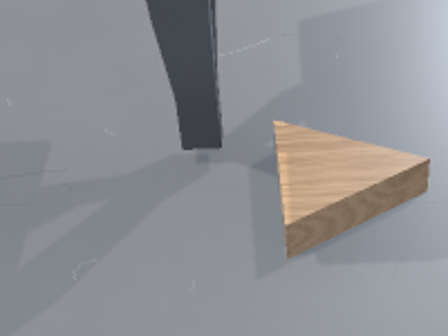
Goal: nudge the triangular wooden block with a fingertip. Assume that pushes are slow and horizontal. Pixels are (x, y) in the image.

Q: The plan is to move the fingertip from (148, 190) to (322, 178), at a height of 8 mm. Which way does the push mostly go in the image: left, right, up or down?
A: right

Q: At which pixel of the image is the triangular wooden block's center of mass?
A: (329, 182)

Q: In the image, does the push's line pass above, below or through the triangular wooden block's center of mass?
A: Through it

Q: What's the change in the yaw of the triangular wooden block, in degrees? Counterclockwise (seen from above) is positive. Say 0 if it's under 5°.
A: 0
